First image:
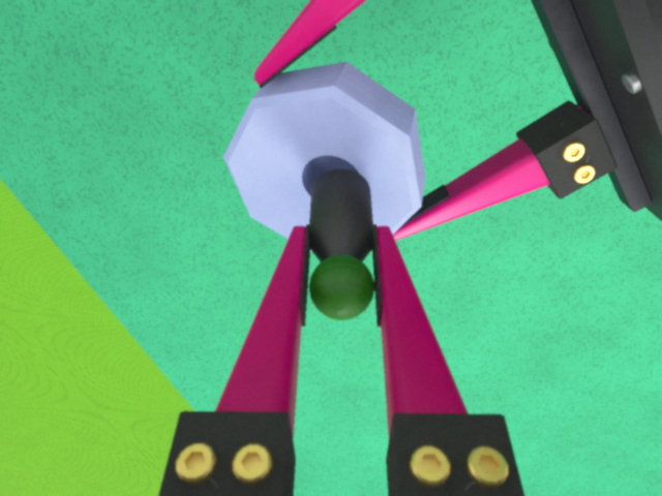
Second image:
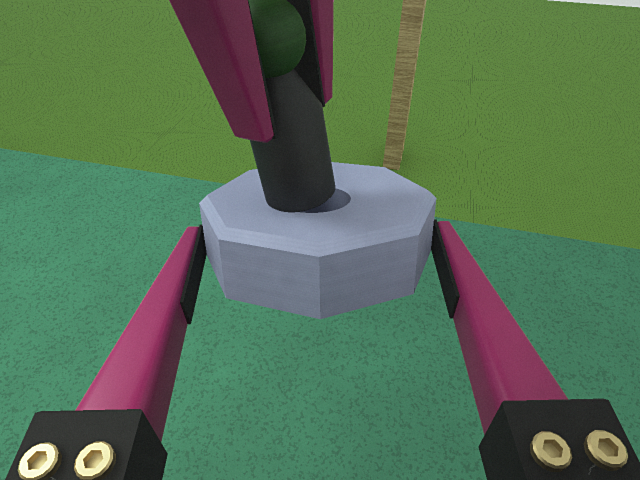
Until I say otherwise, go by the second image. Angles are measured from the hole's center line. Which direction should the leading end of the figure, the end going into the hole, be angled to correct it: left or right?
left
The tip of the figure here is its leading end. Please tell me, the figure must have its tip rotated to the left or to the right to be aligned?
To the left.
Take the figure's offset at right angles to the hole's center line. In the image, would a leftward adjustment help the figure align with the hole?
No
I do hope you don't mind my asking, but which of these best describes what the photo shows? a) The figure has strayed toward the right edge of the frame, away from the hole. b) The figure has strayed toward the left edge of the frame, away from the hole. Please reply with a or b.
b
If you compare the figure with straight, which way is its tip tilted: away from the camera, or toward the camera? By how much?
Away from the camera, 9.3 degrees
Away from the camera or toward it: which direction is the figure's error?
Toward the camera.
